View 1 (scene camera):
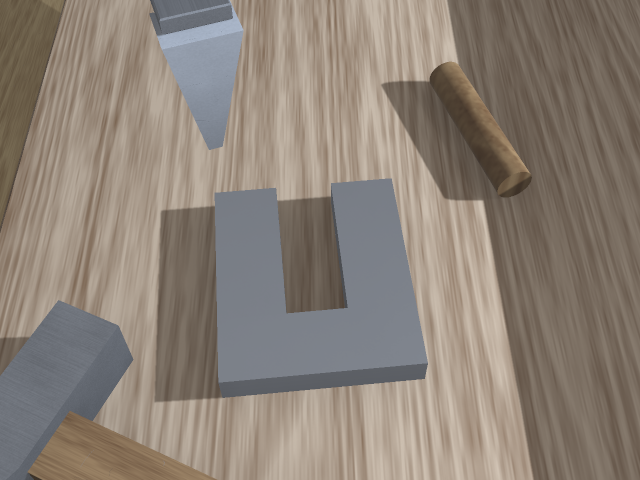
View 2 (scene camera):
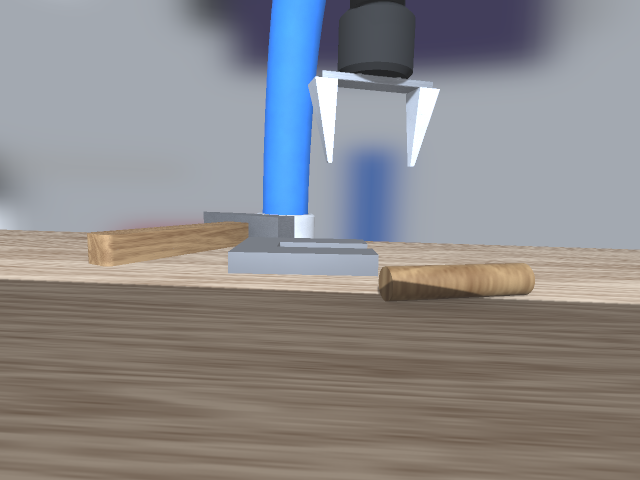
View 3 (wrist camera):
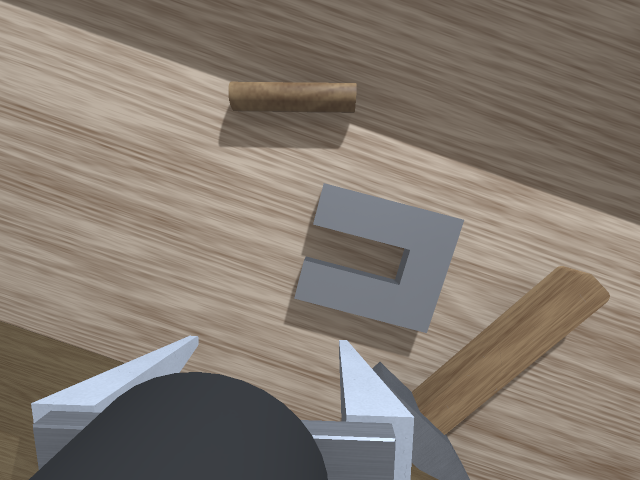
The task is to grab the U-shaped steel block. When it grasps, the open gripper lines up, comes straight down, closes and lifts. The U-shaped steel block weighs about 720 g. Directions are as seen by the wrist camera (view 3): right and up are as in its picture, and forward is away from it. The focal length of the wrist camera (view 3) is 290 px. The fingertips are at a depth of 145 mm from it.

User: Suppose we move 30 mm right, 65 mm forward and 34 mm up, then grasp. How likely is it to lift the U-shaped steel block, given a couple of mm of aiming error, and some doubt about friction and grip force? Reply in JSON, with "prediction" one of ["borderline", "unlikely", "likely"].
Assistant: {"prediction": "unlikely"}

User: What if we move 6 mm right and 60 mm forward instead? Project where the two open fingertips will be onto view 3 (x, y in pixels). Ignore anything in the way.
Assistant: (241, 311) and (341, 313)

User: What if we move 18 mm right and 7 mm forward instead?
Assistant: (238, 335) and (372, 338)

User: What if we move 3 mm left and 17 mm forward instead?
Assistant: (206, 329) and (332, 332)

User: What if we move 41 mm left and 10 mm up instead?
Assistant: (117, 321) and (256, 324)
